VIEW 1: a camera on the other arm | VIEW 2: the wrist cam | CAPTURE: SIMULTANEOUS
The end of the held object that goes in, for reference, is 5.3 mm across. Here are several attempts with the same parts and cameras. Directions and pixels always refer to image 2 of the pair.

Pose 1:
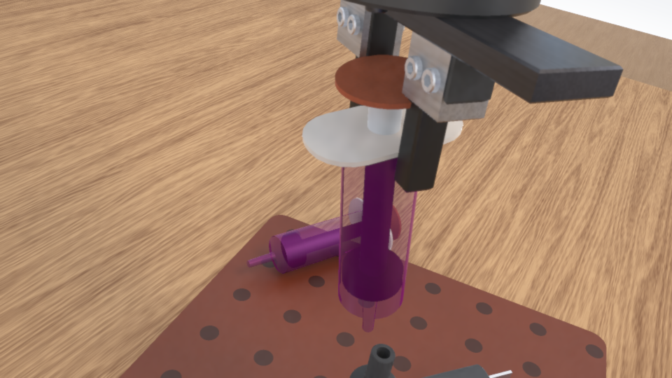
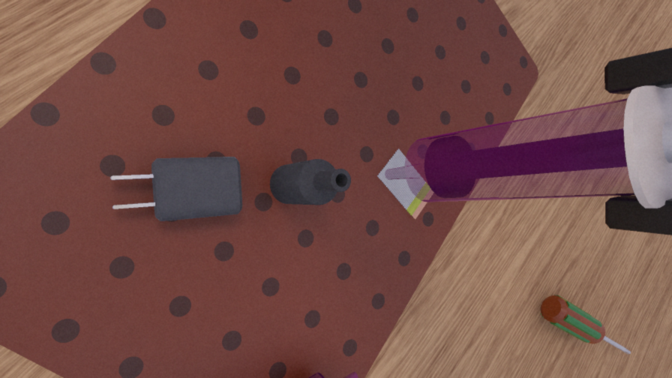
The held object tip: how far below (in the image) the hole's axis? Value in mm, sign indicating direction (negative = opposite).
-1

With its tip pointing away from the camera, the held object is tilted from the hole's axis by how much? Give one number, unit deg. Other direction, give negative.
-8

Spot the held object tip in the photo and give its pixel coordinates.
[388, 174]

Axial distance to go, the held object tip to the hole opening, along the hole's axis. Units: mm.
19 mm

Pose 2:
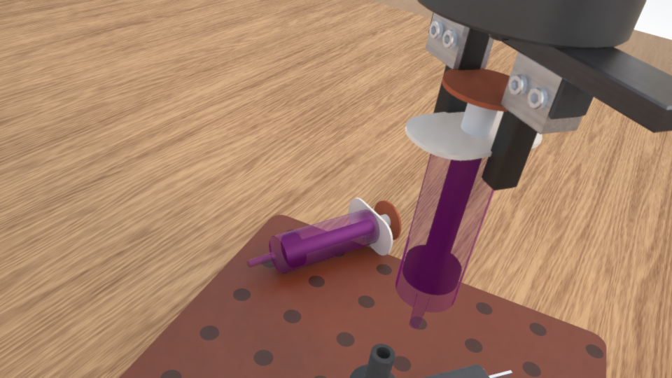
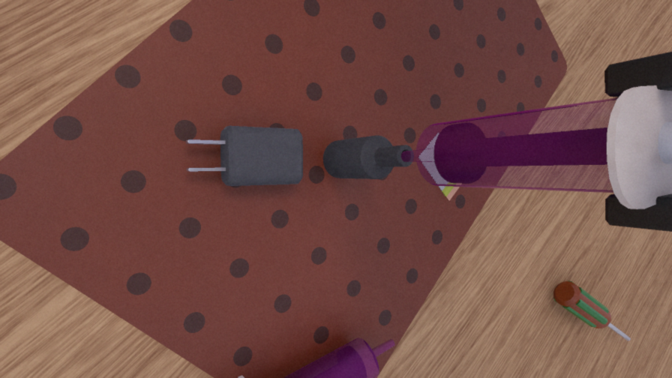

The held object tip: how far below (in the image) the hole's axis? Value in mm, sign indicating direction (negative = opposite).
0

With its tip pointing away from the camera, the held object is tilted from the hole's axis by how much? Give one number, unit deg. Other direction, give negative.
0

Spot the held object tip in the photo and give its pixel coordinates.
[404, 156]

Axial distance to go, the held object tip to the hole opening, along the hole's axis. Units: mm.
13 mm

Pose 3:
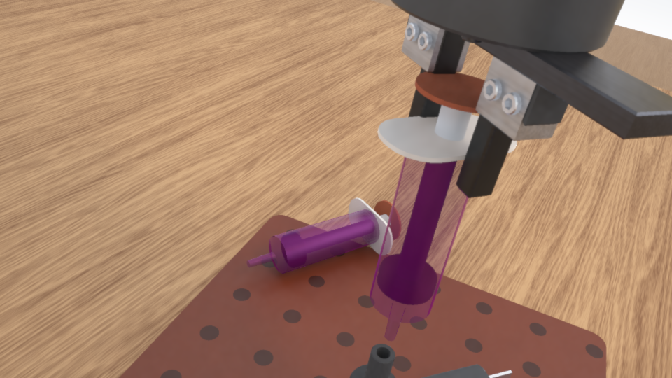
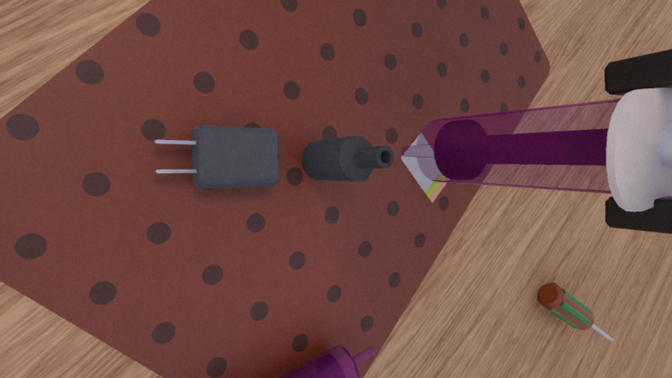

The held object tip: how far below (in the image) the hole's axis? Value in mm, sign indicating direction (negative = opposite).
-2

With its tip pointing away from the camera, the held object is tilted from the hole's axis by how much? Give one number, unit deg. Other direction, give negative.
2

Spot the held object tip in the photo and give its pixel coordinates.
[405, 151]

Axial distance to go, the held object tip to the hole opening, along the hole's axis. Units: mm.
12 mm

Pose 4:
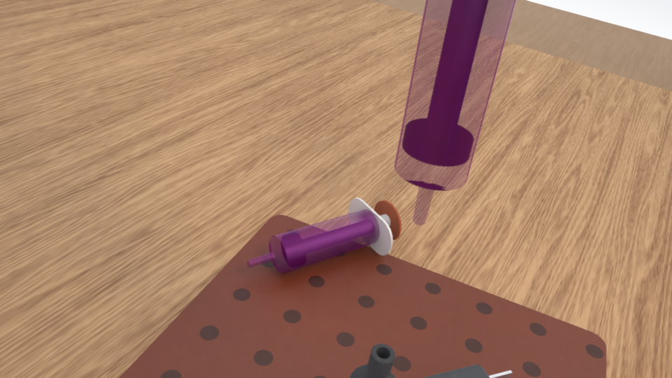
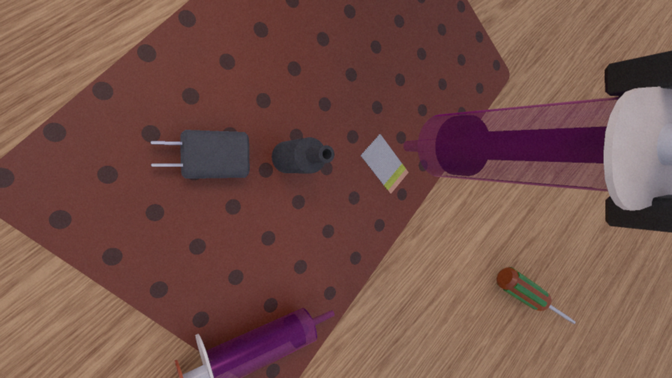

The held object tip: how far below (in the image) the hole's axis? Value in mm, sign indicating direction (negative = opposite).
-1

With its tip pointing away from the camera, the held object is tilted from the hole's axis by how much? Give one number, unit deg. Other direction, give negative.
0

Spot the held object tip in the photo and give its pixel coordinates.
[407, 146]

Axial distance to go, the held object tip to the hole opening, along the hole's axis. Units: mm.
69 mm

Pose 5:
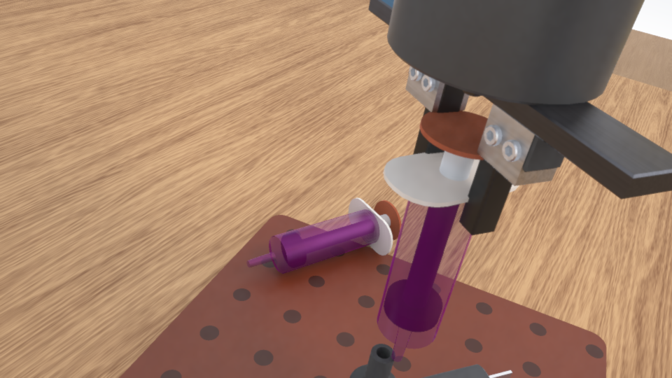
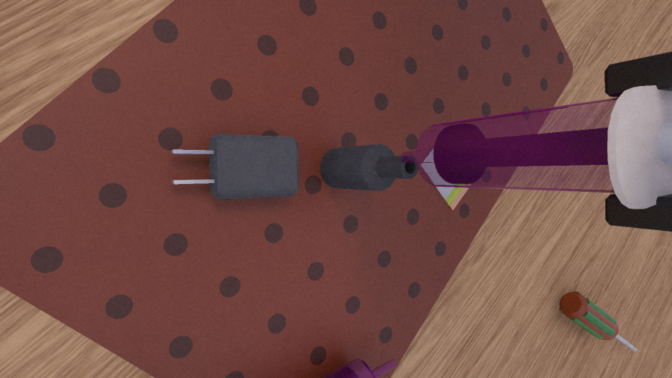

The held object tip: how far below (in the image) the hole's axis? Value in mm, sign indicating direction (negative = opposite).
-4

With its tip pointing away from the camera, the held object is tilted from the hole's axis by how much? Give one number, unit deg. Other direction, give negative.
0

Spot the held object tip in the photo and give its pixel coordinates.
[404, 157]

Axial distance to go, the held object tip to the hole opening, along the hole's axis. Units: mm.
1 mm
